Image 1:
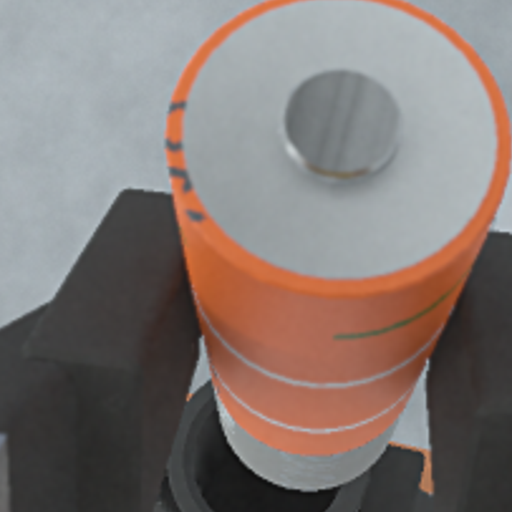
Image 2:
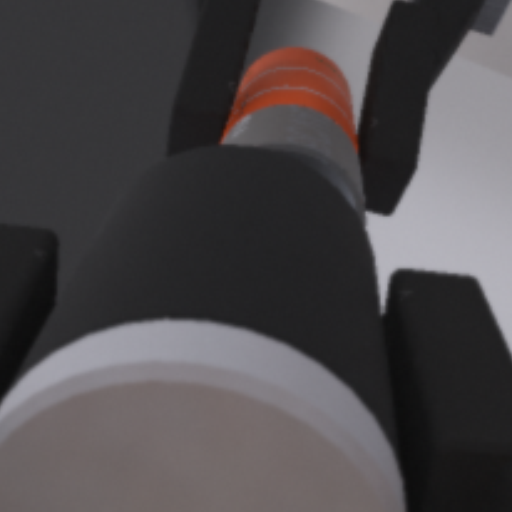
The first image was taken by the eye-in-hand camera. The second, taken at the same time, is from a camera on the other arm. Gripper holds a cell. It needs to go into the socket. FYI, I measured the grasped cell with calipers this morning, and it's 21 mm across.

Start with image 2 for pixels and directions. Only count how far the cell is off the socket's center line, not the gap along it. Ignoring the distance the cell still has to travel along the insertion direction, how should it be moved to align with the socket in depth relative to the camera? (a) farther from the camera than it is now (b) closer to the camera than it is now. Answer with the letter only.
b
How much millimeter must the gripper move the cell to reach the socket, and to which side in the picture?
4.4 mm to the left
